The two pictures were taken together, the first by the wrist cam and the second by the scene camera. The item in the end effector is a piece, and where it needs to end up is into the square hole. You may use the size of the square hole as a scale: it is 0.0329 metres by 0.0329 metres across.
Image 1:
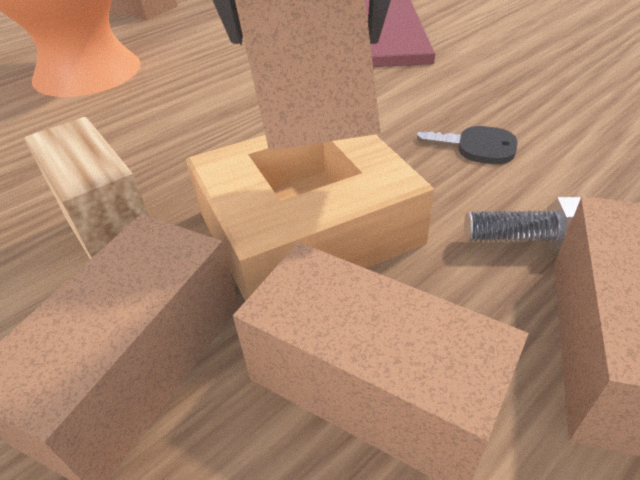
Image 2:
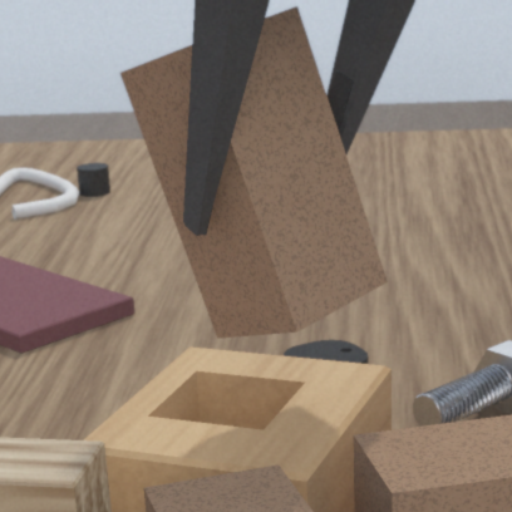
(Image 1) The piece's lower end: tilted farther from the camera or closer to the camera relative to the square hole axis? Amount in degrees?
closer, 18°
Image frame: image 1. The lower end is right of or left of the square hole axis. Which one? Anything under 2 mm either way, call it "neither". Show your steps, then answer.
Lower end at (326, 127), square hole at (303, 163)
Gap along the axis ≈ 27.0 mm
Pushed straight in, it lands at (329, 194)
Its miss has a component of 23.7 px right
Scale that way ≈ 2.74 px/mm
Offset = 23.7 / 2.74 = 8.6 mm
Answer: right
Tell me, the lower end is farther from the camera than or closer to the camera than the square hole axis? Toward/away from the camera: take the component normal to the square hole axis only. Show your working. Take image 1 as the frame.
Image 1: lower end at (326, 127), square hole at (303, 163)
Image 2: lower end at (301, 310), square hole at (228, 398)
Let g be the gap along the axis, d the offset away from image 1's camera, and s the offset to the right in image 1
s ≈ 8.6 mm
In image 1 it looks 10.4 mm out along the axis: 0.82 g + 0.57 d - 0.02 s = 10.4
In image 2 it looks 20.0 mm across the axis (right is positive): -0.68 d + 0.73 s = 20.0
Solving: g = 26.9 mm, d = -20.2 mm
Answer: closer
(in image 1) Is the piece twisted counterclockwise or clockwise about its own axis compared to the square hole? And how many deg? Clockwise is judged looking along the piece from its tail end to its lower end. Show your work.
Across its lower end, its midline runs from (275, 135) to (377, 119)
Matched to the square hole, that would run from (278, 141) to (371, 115)
So it's rolled about 27° clockwise
Answer: clockwise, 27°
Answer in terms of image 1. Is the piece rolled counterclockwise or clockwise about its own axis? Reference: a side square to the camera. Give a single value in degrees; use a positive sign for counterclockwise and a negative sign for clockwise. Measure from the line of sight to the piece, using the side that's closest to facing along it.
-5
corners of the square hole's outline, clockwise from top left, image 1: (247, 154), (323, 131), (362, 173), (280, 201)
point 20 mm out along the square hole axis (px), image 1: (299, 116)
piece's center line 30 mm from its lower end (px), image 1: (309, 25)
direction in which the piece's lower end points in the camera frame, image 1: [0.16, 0.88, 0.45]
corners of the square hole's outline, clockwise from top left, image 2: (147, 416), (196, 370), (305, 382), (263, 429)
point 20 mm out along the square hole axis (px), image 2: (224, 329)
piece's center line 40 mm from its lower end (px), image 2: (249, 160)
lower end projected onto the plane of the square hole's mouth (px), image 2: (304, 407)
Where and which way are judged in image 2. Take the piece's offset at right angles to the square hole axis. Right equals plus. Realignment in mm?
-20.3 mm
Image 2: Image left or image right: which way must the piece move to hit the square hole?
Image left
